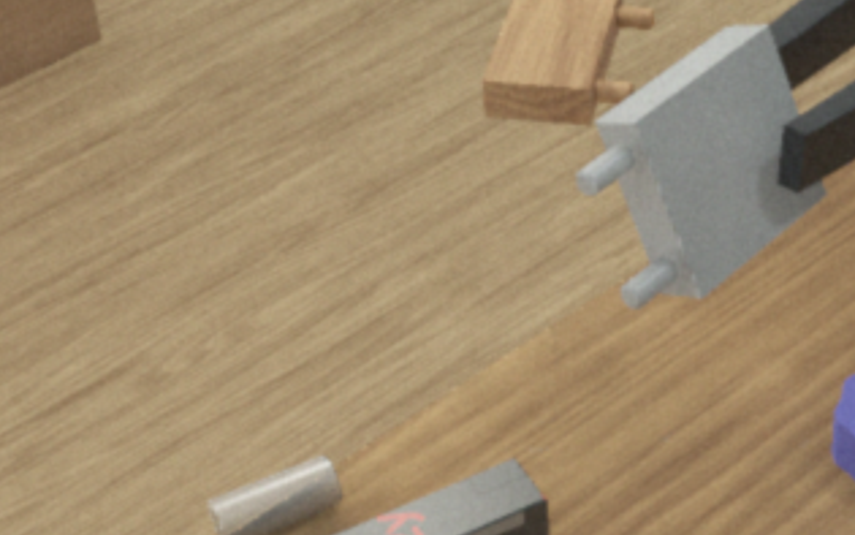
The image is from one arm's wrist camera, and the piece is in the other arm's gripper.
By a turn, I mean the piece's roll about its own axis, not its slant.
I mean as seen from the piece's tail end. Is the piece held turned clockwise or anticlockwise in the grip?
clockwise
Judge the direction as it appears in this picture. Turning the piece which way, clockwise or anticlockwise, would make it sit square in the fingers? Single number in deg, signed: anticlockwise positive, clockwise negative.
-25
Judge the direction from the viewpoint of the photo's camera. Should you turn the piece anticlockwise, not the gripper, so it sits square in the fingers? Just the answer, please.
no
